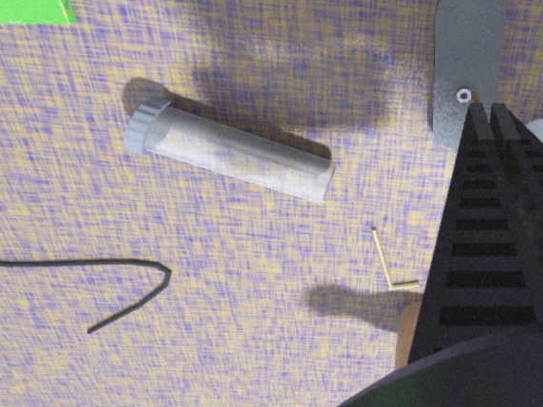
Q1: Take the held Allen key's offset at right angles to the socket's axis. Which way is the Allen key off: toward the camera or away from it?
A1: Toward the camera, 5.2 mm.

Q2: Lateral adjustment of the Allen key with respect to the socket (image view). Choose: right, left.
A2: Left

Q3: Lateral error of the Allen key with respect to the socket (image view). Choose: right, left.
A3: Right

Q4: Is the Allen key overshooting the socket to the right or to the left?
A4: right
